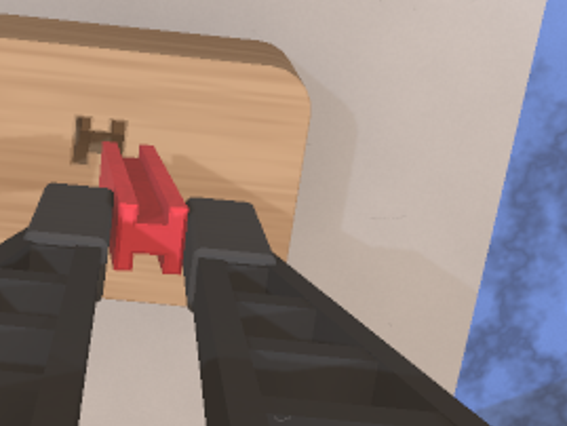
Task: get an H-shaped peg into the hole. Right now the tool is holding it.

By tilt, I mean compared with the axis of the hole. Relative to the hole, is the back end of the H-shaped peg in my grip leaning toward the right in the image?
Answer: Yes
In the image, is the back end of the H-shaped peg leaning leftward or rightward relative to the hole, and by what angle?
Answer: Rightward, 5°
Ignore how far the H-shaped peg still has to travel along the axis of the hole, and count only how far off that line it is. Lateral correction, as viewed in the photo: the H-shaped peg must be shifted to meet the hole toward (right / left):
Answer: Left
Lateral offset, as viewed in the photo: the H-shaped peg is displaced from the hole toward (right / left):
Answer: Right
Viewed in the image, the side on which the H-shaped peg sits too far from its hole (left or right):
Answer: Right
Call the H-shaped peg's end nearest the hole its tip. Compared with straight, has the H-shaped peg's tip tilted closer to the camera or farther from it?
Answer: Farther from the camera.
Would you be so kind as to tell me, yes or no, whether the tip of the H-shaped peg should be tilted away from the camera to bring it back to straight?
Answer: No
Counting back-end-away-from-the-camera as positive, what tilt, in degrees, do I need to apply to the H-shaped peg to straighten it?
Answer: 8 degrees
